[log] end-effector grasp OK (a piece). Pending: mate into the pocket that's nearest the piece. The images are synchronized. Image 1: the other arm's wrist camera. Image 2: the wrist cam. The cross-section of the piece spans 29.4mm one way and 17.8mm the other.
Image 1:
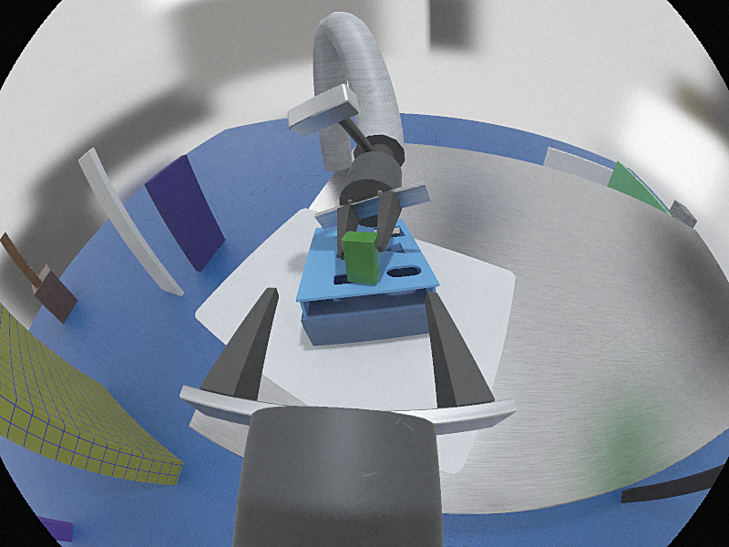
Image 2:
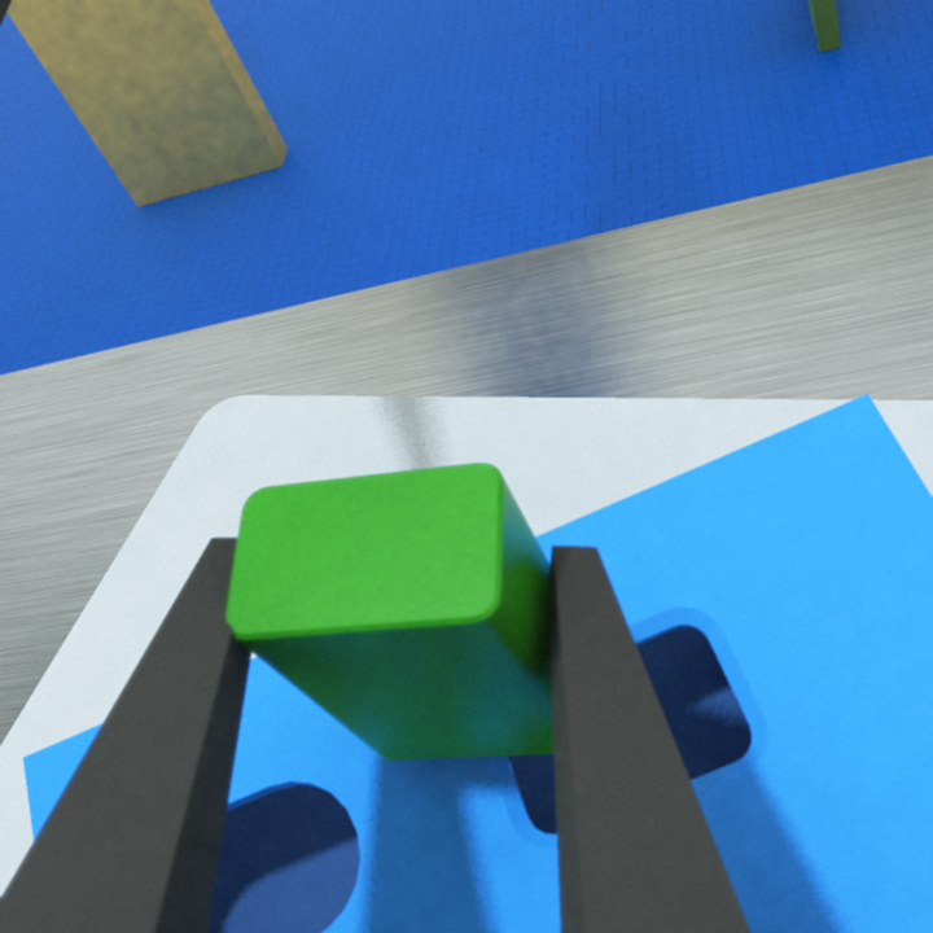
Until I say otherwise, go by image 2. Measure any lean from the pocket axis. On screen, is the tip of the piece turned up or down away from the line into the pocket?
down
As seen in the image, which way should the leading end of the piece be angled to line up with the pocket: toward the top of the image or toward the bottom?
top
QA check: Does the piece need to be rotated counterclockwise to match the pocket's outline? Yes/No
Yes
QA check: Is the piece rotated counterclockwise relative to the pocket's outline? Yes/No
No
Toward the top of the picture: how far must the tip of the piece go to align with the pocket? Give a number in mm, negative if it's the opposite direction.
-4.6
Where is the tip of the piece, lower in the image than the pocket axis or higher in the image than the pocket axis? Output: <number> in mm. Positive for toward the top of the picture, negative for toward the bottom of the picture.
+4.6
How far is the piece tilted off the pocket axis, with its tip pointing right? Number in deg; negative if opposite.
+1
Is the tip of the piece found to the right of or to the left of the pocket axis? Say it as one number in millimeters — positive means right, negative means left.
-17.5
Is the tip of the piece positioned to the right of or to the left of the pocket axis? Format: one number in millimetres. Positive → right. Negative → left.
-17.5
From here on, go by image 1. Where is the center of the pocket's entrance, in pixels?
(348, 276)
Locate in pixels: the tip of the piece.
(364, 277)
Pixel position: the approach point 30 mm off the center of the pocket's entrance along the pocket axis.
(345, 250)
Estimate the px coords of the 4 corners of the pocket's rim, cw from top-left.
(333, 273), (363, 270), (365, 280), (333, 284)
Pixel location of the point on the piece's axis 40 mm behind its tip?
(360, 241)
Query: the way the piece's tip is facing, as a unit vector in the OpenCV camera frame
[0.08, 0.80, 0.59]
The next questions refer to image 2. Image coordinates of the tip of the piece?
(482, 692)
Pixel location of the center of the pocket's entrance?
(617, 724)
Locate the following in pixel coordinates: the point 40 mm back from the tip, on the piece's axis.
(379, 569)
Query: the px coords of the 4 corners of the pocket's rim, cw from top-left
(485, 701), (697, 612), (761, 748), (534, 841)
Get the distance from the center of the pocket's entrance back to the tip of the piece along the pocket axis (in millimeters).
3.4 mm
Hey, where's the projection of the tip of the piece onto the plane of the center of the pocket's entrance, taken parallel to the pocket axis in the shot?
(488, 698)
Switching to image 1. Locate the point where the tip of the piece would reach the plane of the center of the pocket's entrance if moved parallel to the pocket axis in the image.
(364, 280)
